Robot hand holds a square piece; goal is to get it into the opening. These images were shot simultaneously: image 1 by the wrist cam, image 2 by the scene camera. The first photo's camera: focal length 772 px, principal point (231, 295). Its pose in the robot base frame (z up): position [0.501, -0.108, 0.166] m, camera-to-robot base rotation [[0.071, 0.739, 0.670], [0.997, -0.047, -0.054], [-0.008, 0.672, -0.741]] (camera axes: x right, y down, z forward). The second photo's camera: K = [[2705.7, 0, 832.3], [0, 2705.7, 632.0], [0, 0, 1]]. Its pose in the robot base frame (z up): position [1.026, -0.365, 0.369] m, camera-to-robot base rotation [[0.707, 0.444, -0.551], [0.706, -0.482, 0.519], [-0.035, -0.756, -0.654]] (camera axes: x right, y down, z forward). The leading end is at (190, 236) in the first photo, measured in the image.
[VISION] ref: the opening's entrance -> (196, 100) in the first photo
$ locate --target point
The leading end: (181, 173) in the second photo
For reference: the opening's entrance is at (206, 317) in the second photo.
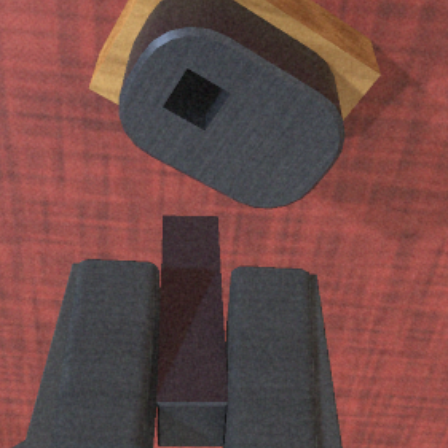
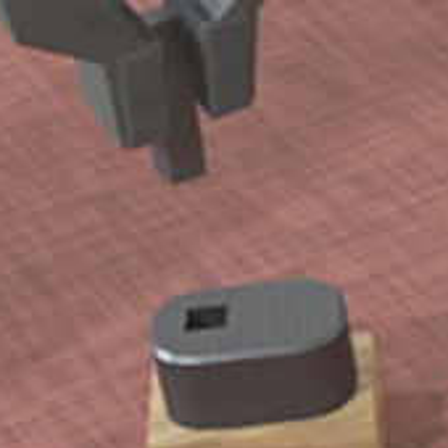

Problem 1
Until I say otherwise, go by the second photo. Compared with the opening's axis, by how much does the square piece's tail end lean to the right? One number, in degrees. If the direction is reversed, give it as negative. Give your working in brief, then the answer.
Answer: Leading end at (181, 173)
30 mm back along its center line: (160, 43)
If it were straight, that would be at (153, 46)
The difference has a component of 7.3 px to the right
At about 5.01 px/mm, that's 7.3 / 5.01 = 1.5 mm
Its tail end leans asin(1.5 / 30) = 3° that way, so its leading end points to the left
Answer: +3
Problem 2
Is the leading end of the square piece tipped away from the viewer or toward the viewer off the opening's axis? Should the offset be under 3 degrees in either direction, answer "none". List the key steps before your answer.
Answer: If it were straight, the square piece would be seen about 60° from end-on
It's seen about 62° from end-on
Its tail end leans 62 - 60 = 2° away from the viewer, so its leading end points toward the viewer
Answer: none
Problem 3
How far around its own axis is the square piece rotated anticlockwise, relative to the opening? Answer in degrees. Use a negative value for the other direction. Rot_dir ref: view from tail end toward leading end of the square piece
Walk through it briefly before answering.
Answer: Across its leading end, its midline runs from (164, 179) to (199, 167)
Matched to the opening, that would run from (162, 175) to (201, 172)
So it's rolled about 29° anticlockwise
Answer: +29
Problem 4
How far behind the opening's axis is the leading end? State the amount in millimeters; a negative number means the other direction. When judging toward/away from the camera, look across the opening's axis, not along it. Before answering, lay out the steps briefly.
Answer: The second photo: leading end at (181, 173), opening at (206, 317)
The first photo: leading end at (190, 236), opening at (196, 100)
Let g be the gap along the axis, d the offset away from the second photo's camera, and s the offset to the right in the second photo
s ≈ 1.6 mm
In the second photo it looks 30.5 mm out along the axis: 0.84 g + 0.54 d = 30.5
In the first photo it looks 20.0 mm out along the axis: 0.47 g - 0.84 d + 0.27 s = 20.0
Solving: g = 37.7 mm, d = -2.2 mm
Answer: -2.2
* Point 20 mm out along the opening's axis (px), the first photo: (191, 158)
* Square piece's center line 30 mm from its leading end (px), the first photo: (191, 386)
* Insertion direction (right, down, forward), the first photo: [0.01, -0.67, 0.74]
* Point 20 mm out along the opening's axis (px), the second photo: (189, 240)
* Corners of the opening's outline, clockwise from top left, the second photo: (185, 308), (227, 304), (226, 327), (184, 331)
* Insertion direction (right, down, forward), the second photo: [0.04, 0.76, 0.65]
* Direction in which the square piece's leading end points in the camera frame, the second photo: [0.00, 0.78, 0.62]
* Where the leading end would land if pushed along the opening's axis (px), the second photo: (214, 321)
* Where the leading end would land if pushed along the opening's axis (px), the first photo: (199, 113)
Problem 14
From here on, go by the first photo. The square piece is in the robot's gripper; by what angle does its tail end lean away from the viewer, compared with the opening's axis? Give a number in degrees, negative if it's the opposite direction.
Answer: -1
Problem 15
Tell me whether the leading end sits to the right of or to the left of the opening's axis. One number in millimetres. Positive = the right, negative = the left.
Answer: +0.8
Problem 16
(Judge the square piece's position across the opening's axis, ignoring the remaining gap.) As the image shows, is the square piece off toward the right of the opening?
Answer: Yes
